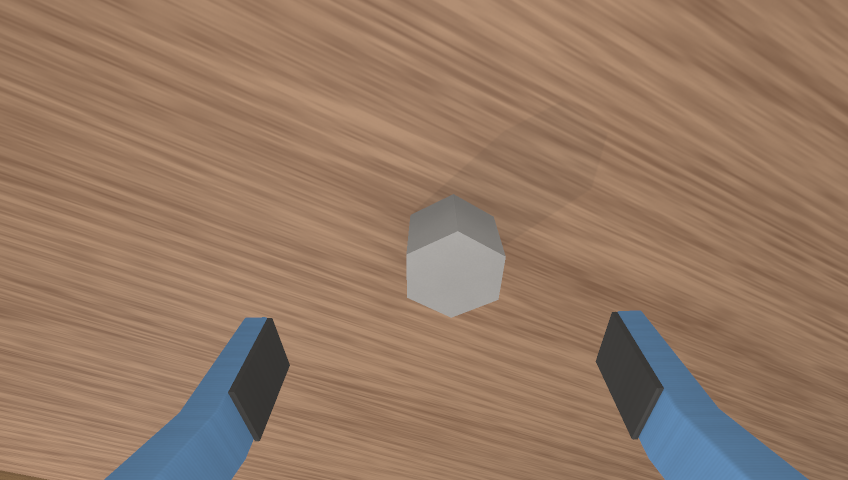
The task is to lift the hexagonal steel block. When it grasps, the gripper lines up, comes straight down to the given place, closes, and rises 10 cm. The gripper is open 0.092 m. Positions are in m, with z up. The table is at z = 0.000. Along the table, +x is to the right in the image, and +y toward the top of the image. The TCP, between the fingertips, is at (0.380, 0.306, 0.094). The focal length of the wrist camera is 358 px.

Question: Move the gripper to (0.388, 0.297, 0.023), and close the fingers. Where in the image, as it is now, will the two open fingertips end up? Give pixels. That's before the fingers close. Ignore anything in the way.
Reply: (356, 238) and (553, 233)

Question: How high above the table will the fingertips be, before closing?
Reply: 0.023 m

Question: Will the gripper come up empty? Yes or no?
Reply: No
